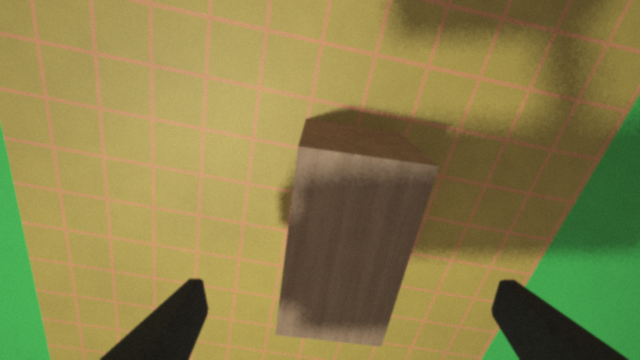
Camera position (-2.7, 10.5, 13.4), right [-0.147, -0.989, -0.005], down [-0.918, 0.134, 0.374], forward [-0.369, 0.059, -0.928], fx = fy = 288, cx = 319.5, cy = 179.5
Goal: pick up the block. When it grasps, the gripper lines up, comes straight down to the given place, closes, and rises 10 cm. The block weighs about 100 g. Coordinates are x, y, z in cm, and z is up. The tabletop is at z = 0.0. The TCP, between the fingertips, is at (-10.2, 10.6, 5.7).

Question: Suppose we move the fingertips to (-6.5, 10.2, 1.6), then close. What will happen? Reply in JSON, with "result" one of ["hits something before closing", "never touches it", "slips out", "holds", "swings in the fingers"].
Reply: {"result": "holds"}

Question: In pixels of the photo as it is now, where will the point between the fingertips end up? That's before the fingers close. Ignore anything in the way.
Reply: (341, 155)

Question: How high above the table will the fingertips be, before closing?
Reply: 1.6 cm
